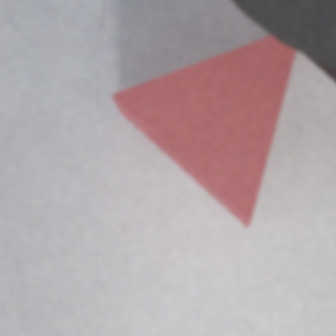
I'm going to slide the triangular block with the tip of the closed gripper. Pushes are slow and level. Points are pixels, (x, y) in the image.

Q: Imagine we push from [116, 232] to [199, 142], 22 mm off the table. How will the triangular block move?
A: It slides along with almost no turn.
